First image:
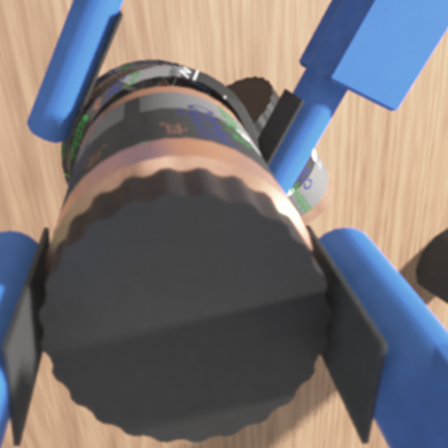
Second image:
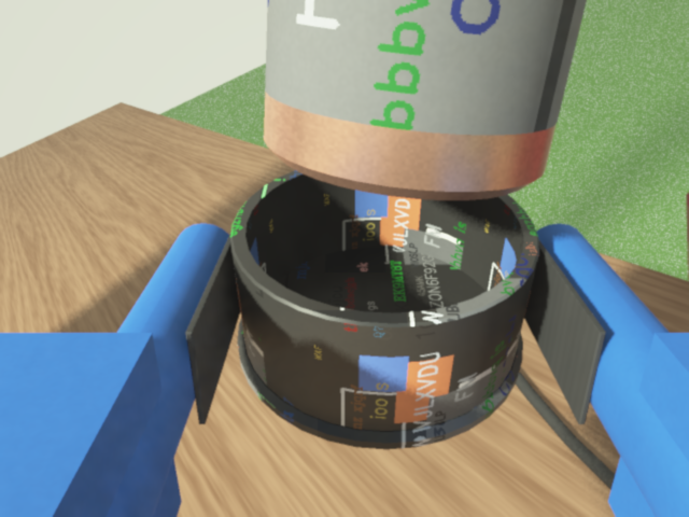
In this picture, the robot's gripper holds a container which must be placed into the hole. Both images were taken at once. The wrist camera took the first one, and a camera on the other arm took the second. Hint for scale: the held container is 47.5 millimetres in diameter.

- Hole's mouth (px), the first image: (166, 166)
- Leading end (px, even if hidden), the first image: (165, 175)
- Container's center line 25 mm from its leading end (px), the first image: (169, 208)
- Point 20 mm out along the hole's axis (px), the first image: (182, 179)
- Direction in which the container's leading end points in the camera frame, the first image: [0.00, -0.43, 0.90]
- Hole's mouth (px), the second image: (383, 222)
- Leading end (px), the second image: (401, 157)
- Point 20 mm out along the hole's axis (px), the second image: (387, 119)
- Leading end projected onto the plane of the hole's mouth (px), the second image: (397, 219)
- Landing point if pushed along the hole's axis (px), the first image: (156, 167)

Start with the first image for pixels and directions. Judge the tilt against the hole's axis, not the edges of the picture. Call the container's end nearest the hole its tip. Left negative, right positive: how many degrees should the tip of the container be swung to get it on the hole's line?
-9°

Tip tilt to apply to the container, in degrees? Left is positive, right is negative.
+9°

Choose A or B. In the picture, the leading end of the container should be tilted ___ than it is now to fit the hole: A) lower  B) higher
A

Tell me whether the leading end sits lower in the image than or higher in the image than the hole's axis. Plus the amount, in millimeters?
0 mm

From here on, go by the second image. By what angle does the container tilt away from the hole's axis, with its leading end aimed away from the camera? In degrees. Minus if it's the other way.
-11

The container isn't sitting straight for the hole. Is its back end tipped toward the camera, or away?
Away
